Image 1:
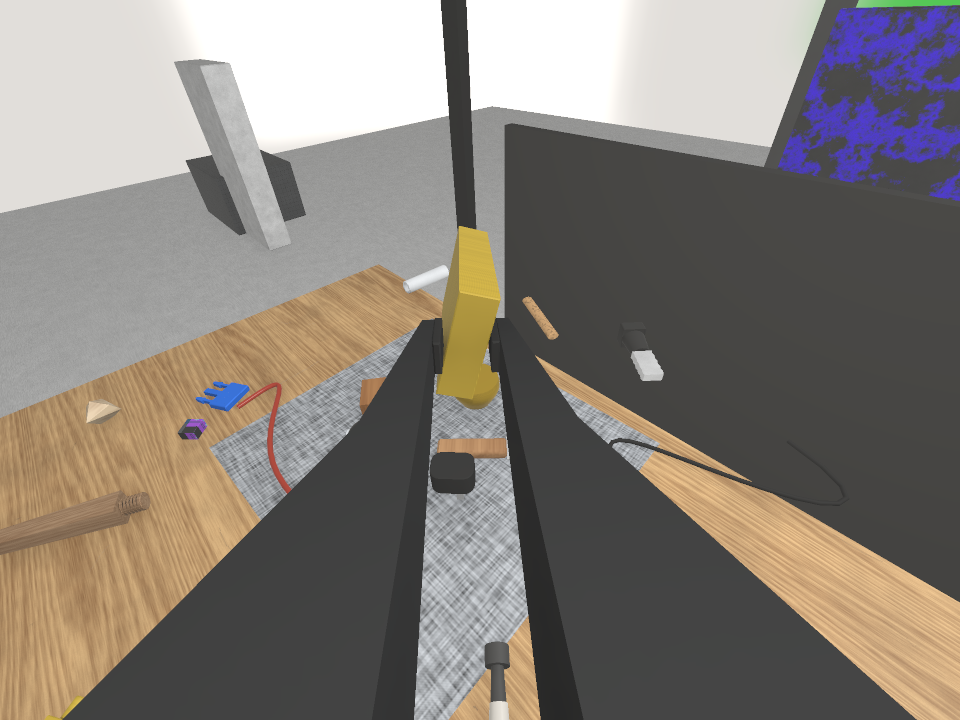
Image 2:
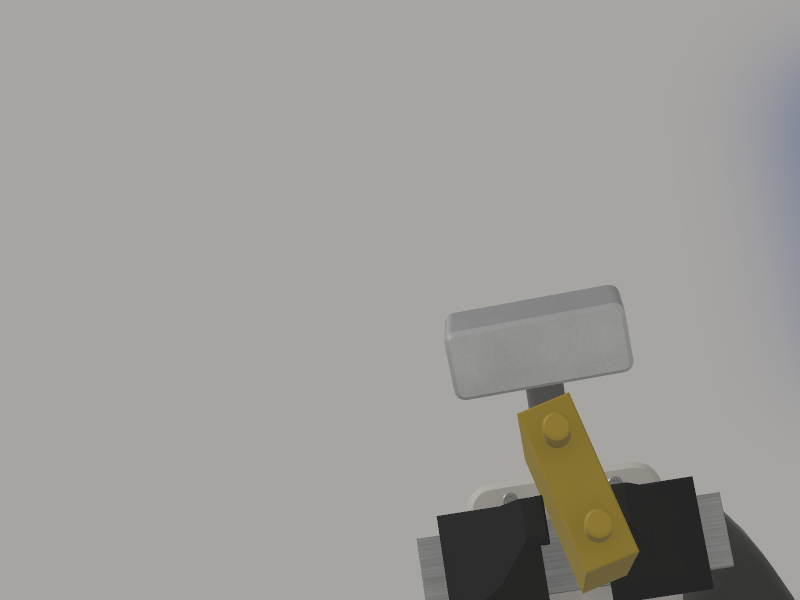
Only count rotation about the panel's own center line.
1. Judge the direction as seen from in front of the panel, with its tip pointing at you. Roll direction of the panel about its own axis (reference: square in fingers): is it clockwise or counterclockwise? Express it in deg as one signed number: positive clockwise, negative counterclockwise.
-14

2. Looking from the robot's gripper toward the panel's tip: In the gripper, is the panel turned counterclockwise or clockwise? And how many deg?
clockwise, 14 degrees

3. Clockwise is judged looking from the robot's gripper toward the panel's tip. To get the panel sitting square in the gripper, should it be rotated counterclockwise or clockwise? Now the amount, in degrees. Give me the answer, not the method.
counterclockwise, 14 degrees

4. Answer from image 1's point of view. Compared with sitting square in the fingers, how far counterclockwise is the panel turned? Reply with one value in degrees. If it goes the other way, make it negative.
-14
